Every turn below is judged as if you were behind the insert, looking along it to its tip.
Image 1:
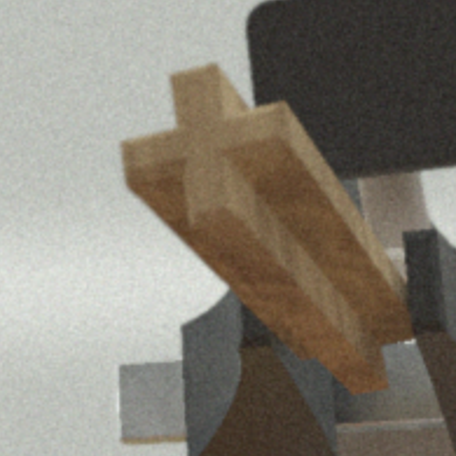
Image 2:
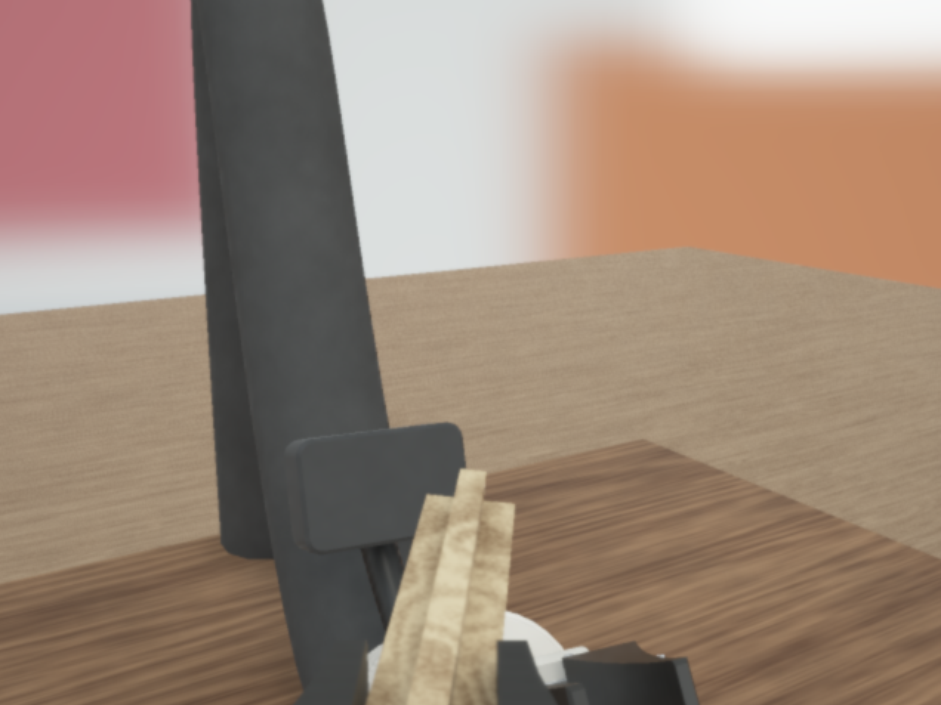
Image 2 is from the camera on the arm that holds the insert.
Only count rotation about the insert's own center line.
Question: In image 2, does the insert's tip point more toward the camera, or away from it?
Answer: away
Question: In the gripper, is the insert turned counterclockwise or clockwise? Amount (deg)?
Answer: clockwise, 5 deg
